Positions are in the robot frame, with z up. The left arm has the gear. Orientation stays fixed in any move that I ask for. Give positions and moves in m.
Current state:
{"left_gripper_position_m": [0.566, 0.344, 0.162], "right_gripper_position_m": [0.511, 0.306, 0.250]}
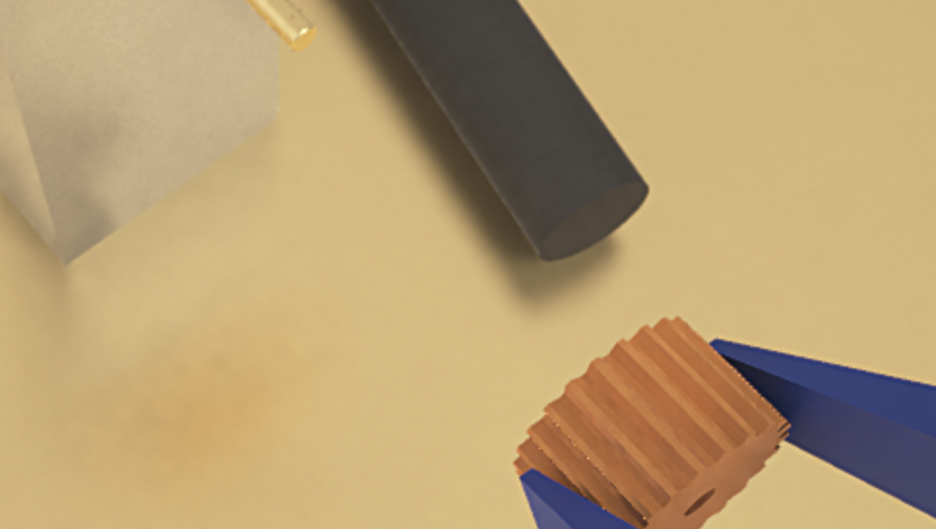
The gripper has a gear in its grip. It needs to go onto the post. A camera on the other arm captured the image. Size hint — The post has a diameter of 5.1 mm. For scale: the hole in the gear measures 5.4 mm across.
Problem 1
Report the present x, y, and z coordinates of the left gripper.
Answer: [0.566, 0.344, 0.162]
